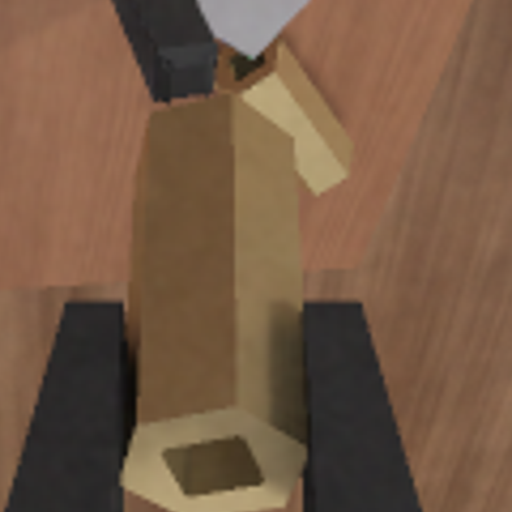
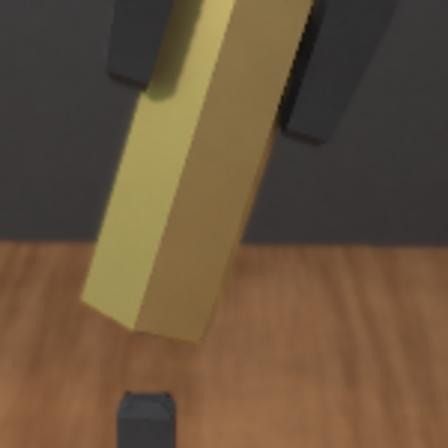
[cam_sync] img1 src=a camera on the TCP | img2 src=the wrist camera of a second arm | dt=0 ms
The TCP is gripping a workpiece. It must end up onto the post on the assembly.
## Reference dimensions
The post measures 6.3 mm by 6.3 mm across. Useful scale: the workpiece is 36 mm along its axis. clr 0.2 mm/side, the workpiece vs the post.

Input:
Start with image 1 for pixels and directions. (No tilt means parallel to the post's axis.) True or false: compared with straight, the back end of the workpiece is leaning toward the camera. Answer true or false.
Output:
true
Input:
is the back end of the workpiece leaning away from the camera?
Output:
no
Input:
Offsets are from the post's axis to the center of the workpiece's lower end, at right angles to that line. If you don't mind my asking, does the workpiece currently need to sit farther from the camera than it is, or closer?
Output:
closer
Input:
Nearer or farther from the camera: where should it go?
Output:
nearer
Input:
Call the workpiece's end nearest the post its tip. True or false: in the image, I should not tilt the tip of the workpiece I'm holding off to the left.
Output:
False
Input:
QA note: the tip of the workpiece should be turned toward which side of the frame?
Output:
Left
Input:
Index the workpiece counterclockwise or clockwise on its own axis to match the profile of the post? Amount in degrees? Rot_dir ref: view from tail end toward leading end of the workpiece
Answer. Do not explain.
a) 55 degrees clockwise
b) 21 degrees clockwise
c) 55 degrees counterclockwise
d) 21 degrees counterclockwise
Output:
b
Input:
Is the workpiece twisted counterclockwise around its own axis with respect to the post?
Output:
Yes
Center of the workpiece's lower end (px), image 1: (213, 154)
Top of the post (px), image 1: (188, 81)
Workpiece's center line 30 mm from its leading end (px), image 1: (213, 405)
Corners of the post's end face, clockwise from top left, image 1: (164, 63), (216, 56), (212, 98), (161, 105)
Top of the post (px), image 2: (146, 397)
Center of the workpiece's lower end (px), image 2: (146, 315)
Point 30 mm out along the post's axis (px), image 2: (147, 110)
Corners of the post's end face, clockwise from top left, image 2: (124, 389), (170, 390), (168, 405), (121, 404)
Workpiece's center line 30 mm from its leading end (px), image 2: (234, 34)
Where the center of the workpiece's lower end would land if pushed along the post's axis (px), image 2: (146, 392)
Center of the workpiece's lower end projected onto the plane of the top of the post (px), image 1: (188, 97)
